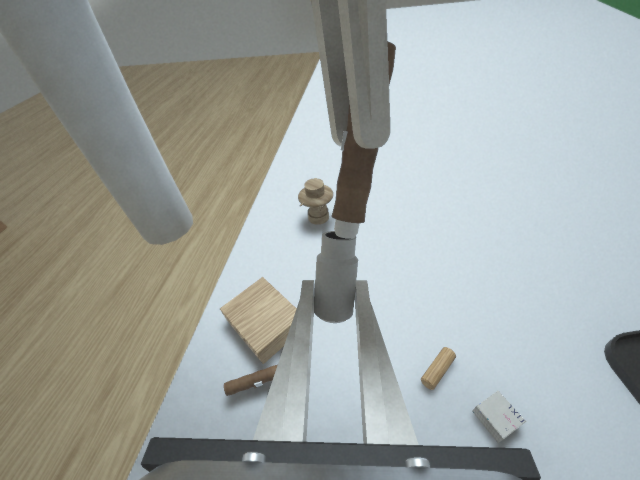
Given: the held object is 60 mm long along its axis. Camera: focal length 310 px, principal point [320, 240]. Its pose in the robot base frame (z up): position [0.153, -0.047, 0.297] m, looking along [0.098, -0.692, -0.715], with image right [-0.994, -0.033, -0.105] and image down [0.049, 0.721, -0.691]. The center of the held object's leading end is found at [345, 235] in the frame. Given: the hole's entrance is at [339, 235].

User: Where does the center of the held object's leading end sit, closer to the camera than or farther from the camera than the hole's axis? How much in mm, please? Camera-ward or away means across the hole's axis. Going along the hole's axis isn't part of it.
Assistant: closer, 4.6 mm
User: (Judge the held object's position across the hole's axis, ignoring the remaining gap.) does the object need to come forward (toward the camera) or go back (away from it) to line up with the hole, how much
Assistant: back, 4.6 mm
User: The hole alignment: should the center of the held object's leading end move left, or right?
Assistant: left
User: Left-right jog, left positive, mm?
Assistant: 2.1 mm
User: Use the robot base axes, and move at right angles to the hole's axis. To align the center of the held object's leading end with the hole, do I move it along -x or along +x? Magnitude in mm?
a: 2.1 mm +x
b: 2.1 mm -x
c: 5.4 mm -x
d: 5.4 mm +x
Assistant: a
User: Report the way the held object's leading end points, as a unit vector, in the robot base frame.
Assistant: [0.22, 0.51, -0.83]
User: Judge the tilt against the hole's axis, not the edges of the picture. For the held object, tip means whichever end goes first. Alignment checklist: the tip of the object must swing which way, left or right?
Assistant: right
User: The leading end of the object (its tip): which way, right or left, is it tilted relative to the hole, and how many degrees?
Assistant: Left, 5°
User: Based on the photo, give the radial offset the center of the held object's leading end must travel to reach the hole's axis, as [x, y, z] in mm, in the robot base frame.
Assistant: [2.1, -4.2, -2.1]
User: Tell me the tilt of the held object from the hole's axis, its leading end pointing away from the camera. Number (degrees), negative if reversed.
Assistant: -2
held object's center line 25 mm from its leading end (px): [357, 163]
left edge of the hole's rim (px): [326, 234]
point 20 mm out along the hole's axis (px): [343, 180]
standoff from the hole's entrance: 1.3 mm
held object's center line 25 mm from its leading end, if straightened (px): [351, 162]
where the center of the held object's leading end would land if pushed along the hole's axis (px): [344, 239]
